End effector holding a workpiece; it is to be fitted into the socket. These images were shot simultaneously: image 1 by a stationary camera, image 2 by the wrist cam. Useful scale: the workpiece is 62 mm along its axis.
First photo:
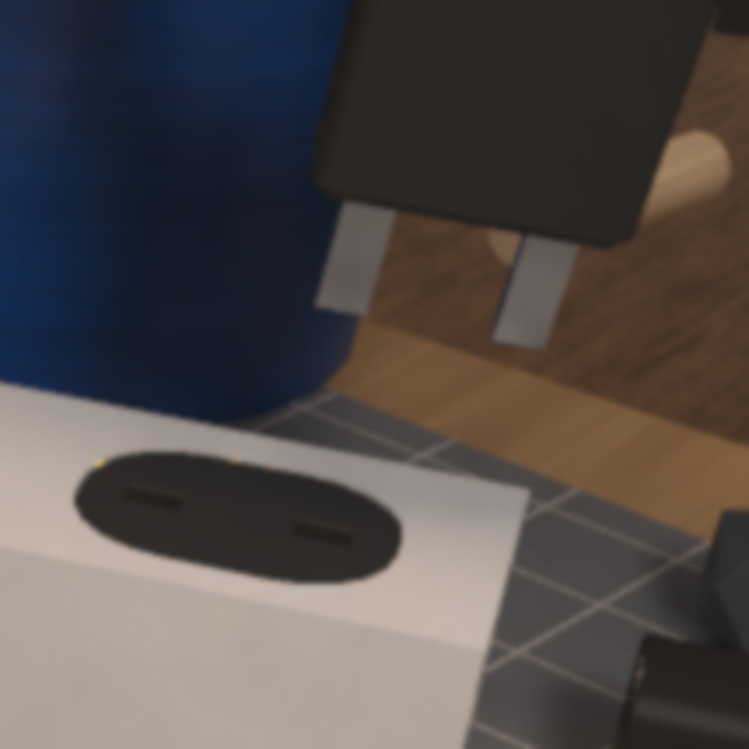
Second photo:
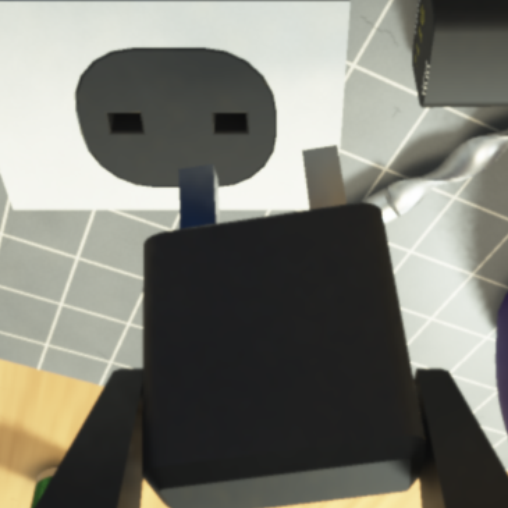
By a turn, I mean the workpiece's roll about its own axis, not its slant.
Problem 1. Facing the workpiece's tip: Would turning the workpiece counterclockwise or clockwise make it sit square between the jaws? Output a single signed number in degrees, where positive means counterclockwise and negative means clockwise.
7

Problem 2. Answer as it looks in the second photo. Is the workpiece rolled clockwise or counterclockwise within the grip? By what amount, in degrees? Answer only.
Counterclockwise, 7 degrees
